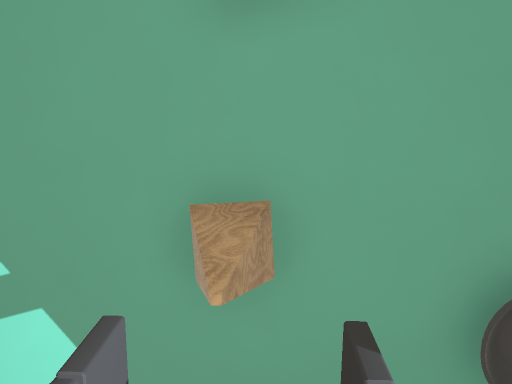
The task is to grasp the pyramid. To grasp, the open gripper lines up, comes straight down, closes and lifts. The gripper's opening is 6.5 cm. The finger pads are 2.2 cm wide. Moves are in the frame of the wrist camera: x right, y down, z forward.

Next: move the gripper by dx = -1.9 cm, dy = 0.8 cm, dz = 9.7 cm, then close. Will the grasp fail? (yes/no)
no
